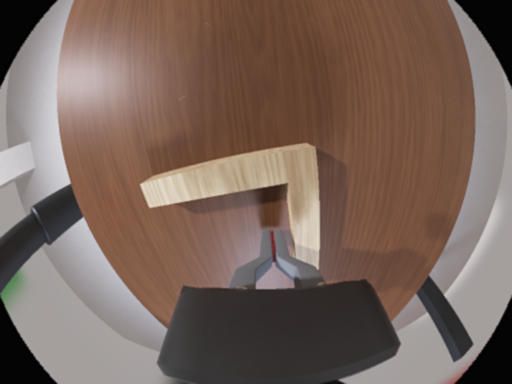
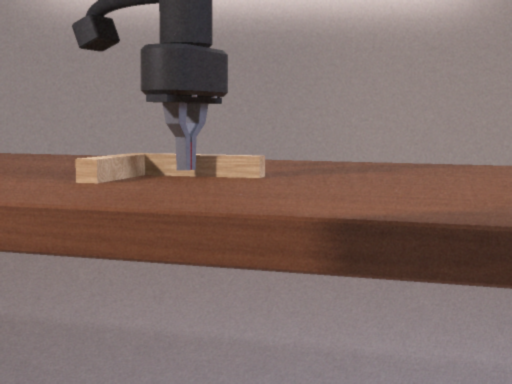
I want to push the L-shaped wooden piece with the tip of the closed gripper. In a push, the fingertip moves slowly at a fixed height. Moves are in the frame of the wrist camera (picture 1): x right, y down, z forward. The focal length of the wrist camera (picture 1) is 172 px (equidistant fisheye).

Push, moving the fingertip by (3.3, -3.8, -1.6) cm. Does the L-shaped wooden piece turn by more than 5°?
Yes
